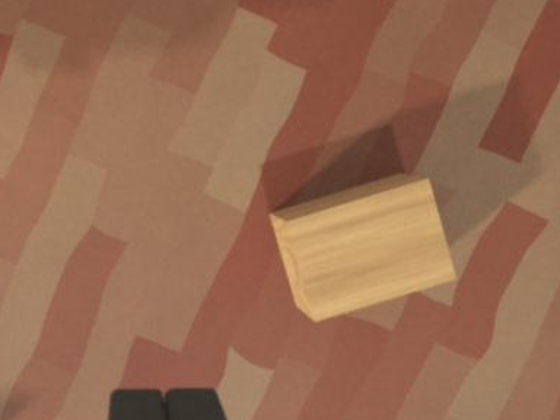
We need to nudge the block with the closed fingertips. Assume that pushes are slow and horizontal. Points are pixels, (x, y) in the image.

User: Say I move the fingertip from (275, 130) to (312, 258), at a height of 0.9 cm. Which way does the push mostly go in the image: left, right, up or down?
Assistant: down

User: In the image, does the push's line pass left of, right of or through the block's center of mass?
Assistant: Left of it

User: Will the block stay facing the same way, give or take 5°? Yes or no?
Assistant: No
